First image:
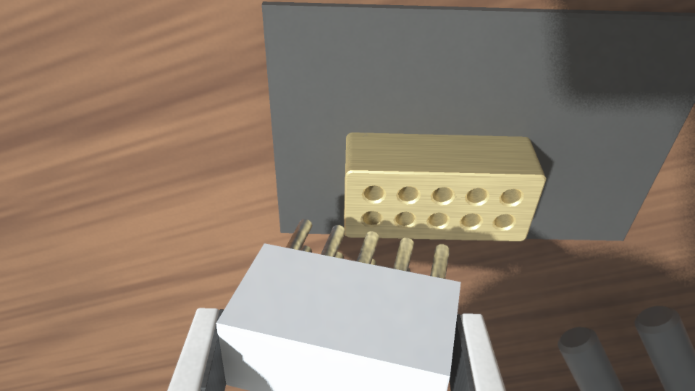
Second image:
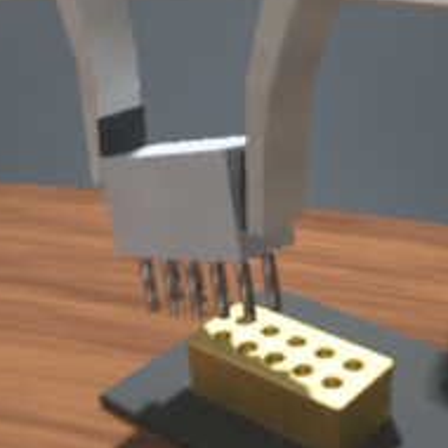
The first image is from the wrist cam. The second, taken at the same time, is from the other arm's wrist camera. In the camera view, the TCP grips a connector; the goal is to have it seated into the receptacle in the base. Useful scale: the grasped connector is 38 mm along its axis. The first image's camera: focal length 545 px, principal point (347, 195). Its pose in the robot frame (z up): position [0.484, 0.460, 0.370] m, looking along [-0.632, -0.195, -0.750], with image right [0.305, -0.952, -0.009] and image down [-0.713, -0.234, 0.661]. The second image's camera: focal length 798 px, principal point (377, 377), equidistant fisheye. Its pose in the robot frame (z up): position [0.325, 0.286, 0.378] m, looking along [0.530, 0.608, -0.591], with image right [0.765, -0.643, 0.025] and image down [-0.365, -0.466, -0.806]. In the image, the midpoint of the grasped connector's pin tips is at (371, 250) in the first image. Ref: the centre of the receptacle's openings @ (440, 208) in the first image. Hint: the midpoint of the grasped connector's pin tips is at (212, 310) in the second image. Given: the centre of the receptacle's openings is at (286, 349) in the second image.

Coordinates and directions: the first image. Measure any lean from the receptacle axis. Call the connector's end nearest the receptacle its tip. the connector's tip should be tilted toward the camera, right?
yes
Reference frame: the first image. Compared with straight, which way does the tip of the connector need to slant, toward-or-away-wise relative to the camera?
Toward the camera
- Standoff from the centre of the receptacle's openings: 8.0 mm
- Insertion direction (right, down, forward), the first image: [0.01, -0.66, 0.75]
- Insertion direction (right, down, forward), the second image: [-0.03, 0.81, 0.59]
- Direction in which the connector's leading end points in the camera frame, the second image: [0.11, 0.92, 0.38]
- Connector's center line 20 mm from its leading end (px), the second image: (197, 224)
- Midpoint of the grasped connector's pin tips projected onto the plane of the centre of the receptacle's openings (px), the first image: (370, 226)
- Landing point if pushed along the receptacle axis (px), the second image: (215, 339)
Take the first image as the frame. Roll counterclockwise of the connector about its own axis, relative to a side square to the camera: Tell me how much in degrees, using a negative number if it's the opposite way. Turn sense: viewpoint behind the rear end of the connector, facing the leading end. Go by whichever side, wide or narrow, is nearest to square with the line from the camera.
10.7
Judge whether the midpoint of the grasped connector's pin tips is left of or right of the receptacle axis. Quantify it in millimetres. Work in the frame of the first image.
Left, 17.1 mm
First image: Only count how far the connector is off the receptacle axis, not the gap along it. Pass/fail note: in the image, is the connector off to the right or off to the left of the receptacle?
Off to the left
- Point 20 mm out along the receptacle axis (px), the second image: (282, 272)
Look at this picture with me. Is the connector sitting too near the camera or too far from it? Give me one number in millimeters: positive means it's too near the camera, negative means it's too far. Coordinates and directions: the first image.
-3.5 mm
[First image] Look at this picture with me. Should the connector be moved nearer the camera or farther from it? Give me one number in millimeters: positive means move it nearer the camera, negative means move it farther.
+3.5 mm
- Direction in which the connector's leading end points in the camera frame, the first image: [0.24, -0.54, 0.81]
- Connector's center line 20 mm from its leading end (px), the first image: (350, 311)
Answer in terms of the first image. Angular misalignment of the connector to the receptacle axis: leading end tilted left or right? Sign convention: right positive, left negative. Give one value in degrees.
12.4
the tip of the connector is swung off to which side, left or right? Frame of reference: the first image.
right
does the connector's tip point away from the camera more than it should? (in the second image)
no
